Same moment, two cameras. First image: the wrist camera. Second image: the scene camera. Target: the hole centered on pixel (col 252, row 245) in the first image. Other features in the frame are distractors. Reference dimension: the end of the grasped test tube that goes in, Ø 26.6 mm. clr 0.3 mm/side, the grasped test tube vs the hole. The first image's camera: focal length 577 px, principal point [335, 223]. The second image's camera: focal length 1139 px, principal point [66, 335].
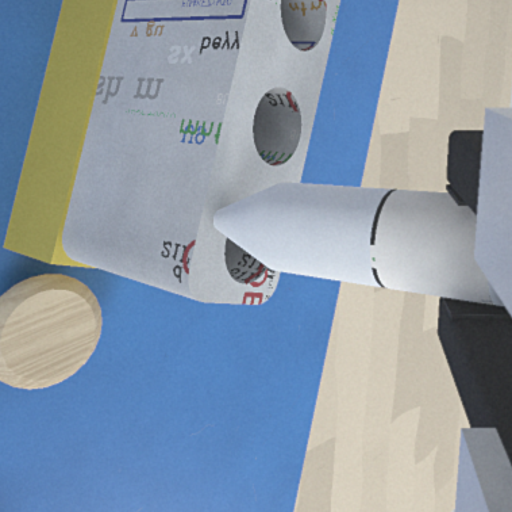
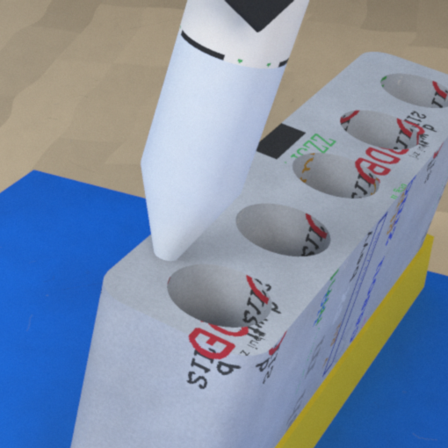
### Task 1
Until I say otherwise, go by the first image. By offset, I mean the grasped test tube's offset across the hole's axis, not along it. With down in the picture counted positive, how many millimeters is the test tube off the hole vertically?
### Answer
-5.9 mm

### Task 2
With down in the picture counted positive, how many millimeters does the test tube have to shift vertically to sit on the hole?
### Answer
5.9 mm

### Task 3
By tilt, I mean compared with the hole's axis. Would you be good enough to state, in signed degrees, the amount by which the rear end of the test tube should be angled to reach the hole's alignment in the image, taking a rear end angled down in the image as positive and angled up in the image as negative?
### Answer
+5°

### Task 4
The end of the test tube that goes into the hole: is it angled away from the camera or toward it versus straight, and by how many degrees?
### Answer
Toward the camera, 3°

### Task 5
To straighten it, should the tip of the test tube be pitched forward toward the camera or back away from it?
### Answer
The tip should be pitched back away from the camera.

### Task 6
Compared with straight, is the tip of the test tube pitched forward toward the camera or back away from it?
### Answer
The tip is pitched forward toward the camera.

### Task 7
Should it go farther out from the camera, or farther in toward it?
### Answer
Farther out from the camera, 19.1 mm.
